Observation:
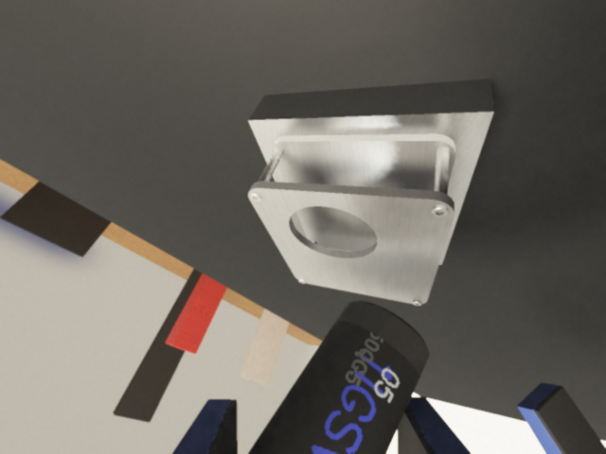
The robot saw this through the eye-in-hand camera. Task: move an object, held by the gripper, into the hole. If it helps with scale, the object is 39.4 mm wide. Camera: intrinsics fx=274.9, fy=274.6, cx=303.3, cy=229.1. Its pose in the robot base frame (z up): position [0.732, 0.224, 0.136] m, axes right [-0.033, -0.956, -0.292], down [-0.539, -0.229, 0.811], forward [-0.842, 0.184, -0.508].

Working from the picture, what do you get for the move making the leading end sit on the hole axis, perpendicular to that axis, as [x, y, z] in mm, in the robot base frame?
[7.2, 34.7, 0.0]
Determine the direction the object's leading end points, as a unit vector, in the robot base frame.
[-0.05, -0.33, -0.94]
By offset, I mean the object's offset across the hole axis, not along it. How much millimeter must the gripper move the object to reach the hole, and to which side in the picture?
34 mm to the left
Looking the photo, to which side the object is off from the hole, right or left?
Right
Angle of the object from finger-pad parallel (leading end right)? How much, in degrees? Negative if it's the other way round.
+37.1
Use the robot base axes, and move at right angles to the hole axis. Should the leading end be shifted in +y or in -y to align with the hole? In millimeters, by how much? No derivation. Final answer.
+y, 35 mm
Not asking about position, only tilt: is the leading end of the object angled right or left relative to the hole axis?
right
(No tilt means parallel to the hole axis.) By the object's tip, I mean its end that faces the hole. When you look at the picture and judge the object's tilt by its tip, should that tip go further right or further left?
The tip should go further left.
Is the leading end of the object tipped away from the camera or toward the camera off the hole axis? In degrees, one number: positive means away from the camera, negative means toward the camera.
+3.9
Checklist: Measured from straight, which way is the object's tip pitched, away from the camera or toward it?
The tip is pitched 3.9° away from the camera.
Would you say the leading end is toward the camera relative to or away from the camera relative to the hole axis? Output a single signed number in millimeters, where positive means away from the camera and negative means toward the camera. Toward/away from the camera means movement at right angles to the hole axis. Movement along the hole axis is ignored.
+9
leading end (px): x=386, y=327
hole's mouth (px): x=331, y=235
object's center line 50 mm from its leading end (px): x=324, y=439
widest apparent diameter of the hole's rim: 91 px
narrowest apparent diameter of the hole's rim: 47 px
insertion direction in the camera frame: [0.29, -0.81, 0.51]
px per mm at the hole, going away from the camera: 1.0
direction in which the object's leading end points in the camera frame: [0.60, -0.66, 0.46]
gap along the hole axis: 36 mm
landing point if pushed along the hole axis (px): x=396, y=258
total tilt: 19.7°
